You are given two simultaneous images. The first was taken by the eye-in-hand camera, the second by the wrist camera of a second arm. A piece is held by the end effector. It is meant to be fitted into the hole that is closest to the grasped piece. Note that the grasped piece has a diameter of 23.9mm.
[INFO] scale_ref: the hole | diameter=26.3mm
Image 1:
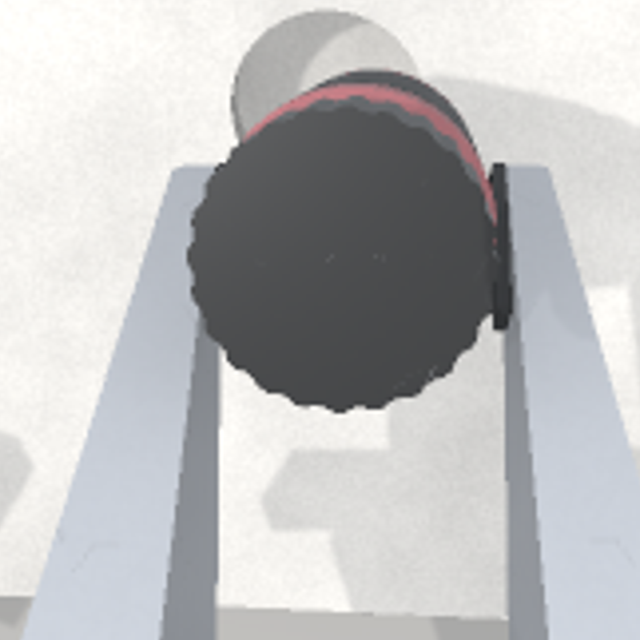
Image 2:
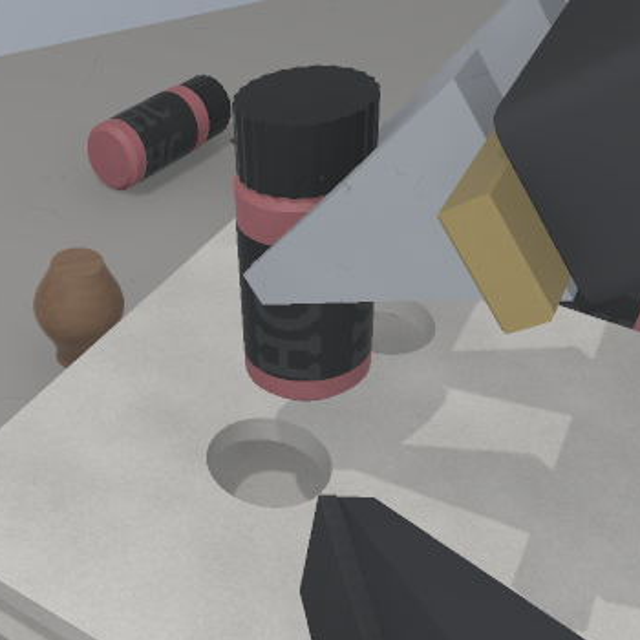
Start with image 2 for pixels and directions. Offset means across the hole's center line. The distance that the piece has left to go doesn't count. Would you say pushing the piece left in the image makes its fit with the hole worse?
No

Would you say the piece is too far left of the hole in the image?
No

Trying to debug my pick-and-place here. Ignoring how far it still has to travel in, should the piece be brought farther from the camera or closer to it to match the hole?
Closer

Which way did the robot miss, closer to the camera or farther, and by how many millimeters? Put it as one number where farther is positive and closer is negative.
+5.4 mm

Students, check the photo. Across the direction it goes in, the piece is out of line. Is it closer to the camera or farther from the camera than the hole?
Farther

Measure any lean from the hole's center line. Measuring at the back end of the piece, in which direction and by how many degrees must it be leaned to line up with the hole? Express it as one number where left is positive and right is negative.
-8.8°

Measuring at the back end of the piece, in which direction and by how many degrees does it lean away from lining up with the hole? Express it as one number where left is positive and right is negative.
+8.8°
